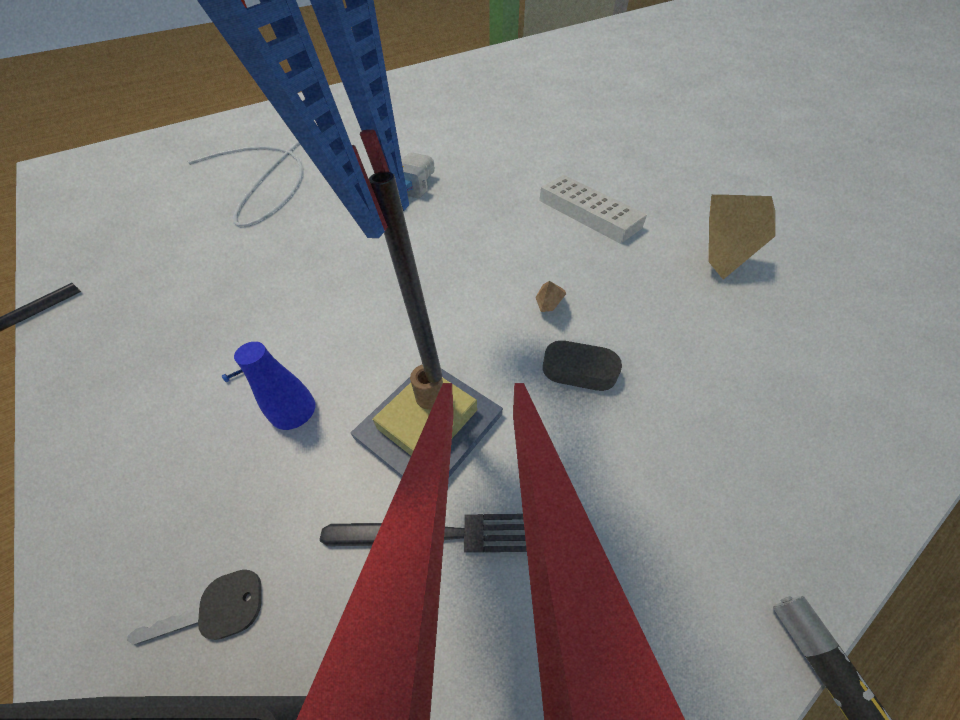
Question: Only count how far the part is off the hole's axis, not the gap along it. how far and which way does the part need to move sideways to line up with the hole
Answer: 4.5 mm left

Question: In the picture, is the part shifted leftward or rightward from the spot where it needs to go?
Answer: It's shifted rightward.

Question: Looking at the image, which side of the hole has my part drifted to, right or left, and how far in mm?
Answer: Right, 4.5 mm

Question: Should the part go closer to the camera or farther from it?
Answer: Farther

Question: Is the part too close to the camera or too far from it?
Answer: Too close

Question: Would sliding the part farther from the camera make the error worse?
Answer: No

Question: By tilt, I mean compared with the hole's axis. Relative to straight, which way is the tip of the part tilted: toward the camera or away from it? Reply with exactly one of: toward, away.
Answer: toward

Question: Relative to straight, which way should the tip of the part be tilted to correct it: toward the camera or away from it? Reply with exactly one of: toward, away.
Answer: away

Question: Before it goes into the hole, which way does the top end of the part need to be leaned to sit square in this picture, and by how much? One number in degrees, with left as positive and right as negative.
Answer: -2.9°

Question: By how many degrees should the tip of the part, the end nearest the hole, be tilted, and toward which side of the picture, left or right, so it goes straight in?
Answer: 2.9° to the left

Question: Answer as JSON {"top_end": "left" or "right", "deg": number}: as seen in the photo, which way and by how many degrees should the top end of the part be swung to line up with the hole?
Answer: {"top_end": "right", "deg": 2.9}
